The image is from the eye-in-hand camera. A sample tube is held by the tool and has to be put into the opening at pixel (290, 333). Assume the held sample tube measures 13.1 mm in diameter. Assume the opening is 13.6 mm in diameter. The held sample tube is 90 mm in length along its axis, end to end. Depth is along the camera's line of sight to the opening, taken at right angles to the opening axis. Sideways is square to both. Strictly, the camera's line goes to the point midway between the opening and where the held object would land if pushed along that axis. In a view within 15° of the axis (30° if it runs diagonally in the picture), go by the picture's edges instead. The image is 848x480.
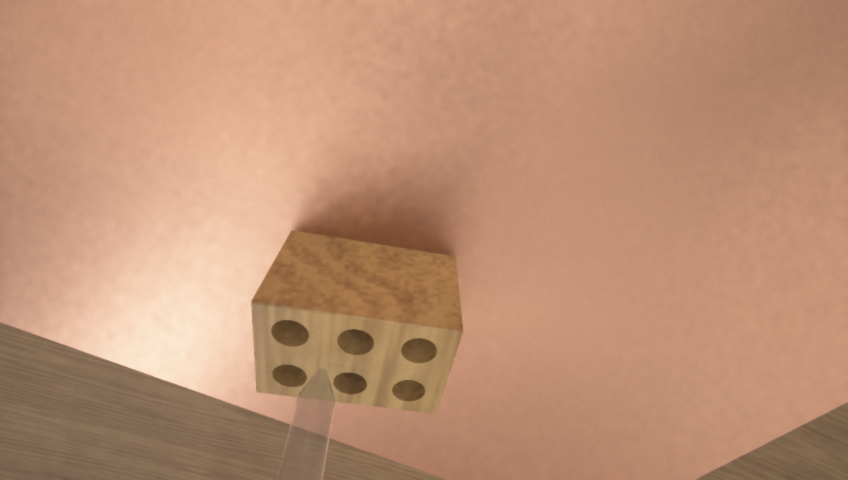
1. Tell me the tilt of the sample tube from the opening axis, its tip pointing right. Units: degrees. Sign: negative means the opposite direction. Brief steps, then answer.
Tip at [322, 371]
30 mm back along its center line: [305, 453]
If it were straight, that would be at [300, 450]
The difference has a component of 5.9 px right
At about 3.25 px/mm, that's 5.9 / 3.25 = 1.8 mm
Its rear end leans asin(1.8 / 30) = 3° that way, so its tip points left
Answer: -3
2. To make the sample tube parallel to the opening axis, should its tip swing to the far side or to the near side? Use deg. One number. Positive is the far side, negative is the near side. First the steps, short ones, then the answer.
If it were straight, the sample tube would be seen about 52° from end-on
It's seen about 55° from end-on
Its rear end leans 55 - 52 = 3° to the far side, so its tip points to the near side
Answer: 3
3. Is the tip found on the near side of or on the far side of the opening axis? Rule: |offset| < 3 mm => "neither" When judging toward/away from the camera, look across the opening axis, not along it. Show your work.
Tip at [322, 371], opening at [290, 333]
Gap along the axis ≈ 4.4 mm
Pushed straight in, it lands at [324, 361]
Its miss has a component of 18.4 px to the far side
Scale that way ≈ 1.83 px/mm
Offset = 18.4 / 1.83 = 10.1 mm
Answer: Far side
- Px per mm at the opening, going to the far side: 1.9
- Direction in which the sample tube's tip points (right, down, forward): [-0.04, -0.58, 0.81]
